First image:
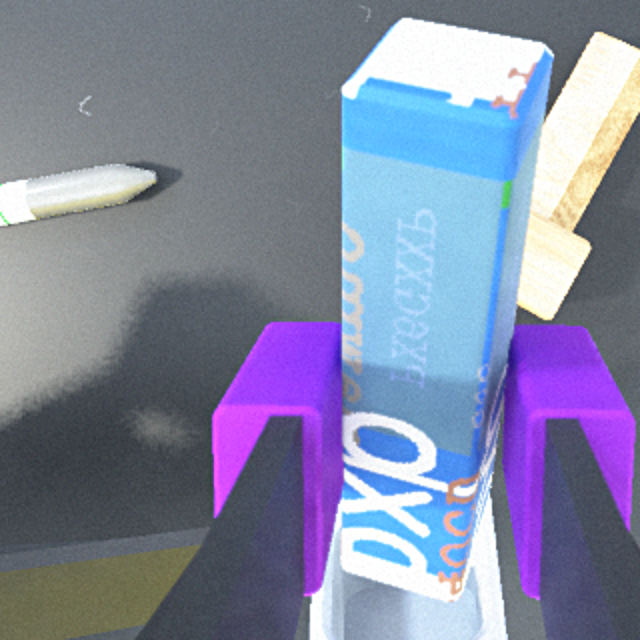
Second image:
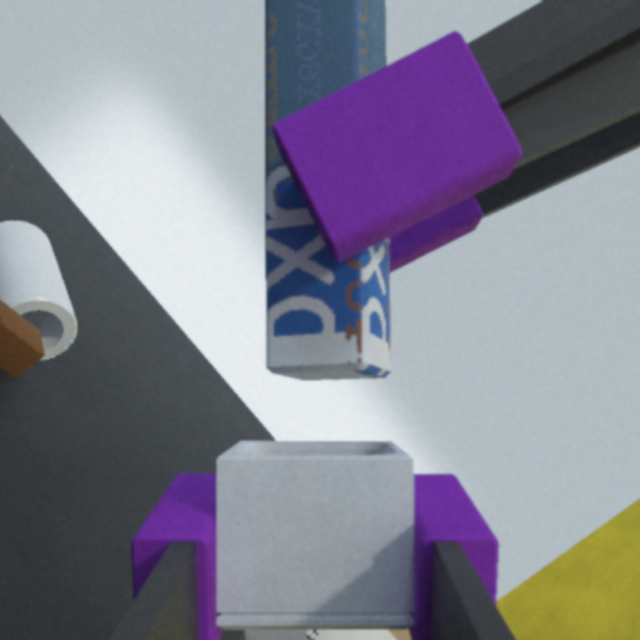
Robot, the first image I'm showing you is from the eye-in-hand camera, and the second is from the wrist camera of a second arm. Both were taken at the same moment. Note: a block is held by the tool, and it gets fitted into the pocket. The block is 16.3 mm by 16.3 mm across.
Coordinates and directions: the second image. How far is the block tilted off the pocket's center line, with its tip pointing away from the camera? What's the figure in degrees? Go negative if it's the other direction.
-4.9
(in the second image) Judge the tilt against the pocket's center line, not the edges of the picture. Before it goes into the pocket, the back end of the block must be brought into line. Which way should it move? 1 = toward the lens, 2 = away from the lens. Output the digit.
1
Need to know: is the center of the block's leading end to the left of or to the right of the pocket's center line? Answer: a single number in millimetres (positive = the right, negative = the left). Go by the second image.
+2.3
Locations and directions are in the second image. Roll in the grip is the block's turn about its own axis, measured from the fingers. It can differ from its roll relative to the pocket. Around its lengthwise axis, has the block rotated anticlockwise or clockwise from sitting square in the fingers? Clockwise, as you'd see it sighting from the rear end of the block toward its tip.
clockwise
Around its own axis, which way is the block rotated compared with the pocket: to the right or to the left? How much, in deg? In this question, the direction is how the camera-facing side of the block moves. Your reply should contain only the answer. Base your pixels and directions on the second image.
left, 19.6°
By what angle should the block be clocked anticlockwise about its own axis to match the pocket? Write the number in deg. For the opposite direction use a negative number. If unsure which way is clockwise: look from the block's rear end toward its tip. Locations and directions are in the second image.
+19.6
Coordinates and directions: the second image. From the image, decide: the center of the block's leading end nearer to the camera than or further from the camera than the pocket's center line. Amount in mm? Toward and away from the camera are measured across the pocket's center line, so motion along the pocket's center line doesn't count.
further, 1.9 mm
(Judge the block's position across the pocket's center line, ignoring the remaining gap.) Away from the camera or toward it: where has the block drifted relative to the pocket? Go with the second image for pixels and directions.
Away from it
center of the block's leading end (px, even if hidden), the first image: (416, 538)
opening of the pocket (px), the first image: (405, 571)
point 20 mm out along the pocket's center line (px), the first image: (399, 484)
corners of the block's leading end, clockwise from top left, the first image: (383, 483), (481, 510), (453, 600), (346, 568)
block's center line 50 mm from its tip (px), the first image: (438, 248)
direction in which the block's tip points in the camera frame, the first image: [-0.06, 0.80, 0.59]
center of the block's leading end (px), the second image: (330, 375)
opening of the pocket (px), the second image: (315, 447)
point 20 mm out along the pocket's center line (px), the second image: (315, 318)
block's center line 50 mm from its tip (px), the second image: (327, 71)
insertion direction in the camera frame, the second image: [0.00, 1.00, 0.01]
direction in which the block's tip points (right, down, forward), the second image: [0.01, 1.00, -0.07]
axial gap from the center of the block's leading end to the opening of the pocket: 11.1 mm
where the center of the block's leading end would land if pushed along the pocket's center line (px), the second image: (330, 446)
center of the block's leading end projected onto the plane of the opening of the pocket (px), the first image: (419, 585)
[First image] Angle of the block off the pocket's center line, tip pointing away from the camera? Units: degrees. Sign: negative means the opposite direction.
-0.3
